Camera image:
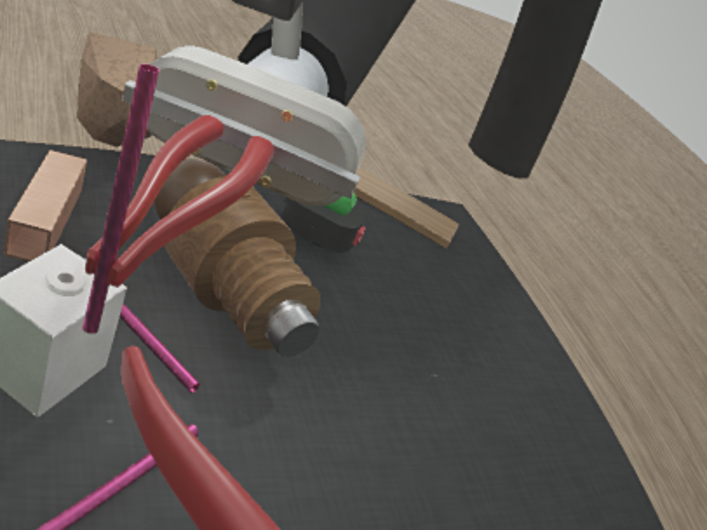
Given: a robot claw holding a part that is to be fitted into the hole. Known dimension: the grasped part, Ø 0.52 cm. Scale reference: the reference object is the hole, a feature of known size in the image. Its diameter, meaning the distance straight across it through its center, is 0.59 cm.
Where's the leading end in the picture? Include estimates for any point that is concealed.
[90, 328]

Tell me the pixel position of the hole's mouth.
[66, 278]

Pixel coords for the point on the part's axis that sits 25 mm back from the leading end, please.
[105, 265]

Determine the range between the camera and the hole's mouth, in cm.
24.4 cm

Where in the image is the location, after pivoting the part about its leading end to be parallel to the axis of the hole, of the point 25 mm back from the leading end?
[104, 266]

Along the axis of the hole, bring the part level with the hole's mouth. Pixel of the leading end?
[89, 333]

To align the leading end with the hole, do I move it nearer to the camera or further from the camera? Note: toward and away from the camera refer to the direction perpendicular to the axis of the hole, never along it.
Further

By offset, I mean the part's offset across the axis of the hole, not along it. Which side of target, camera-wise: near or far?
Near.

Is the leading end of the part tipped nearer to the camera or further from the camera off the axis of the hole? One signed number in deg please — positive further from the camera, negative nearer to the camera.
-2

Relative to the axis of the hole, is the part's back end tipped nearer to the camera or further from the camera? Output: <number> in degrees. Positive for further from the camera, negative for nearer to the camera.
2
